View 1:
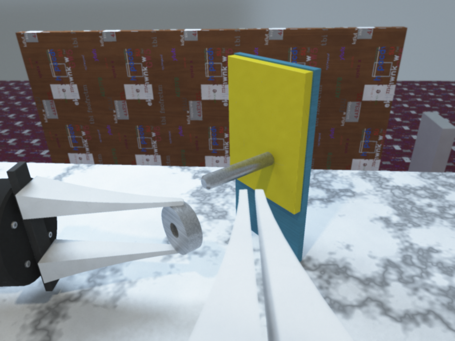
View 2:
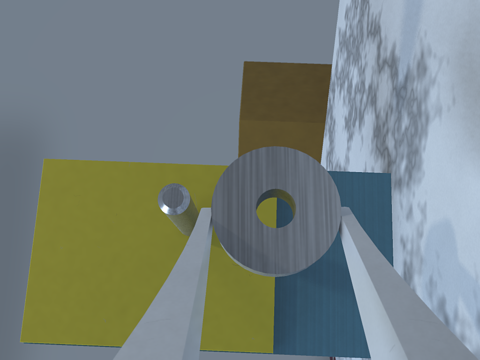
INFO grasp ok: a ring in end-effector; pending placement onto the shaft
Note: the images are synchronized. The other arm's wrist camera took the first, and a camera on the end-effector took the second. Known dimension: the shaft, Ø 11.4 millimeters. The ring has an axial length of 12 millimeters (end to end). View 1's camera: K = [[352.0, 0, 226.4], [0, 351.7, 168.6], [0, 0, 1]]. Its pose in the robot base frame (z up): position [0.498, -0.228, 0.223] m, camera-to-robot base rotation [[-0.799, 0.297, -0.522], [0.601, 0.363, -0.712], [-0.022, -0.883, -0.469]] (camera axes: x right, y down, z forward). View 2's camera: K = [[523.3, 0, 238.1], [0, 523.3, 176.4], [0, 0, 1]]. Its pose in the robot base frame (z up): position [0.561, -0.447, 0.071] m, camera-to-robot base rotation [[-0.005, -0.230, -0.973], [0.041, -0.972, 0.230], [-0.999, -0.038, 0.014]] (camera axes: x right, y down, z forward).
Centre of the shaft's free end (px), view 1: (203,183)
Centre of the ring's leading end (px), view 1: (188,224)
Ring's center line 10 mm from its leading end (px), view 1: (177,229)
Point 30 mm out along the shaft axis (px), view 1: (166,197)
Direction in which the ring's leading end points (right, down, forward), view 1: [0.79, -0.28, 0.55]
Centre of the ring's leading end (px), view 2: (274,215)
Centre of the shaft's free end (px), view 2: (173,198)
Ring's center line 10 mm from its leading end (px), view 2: (275,209)
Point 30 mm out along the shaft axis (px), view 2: (160,178)
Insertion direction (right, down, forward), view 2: [0.01, 0.23, 0.97]
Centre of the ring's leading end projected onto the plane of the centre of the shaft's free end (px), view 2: (272,221)
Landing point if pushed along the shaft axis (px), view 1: (201,218)
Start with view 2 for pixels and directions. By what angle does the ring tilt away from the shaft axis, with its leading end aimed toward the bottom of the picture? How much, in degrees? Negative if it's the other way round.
1.2
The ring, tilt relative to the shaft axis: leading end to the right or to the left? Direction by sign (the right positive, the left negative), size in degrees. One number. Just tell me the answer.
1.2
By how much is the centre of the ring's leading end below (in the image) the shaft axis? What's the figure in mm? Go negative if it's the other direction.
8
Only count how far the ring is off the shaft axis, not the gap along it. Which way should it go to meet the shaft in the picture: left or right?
Left
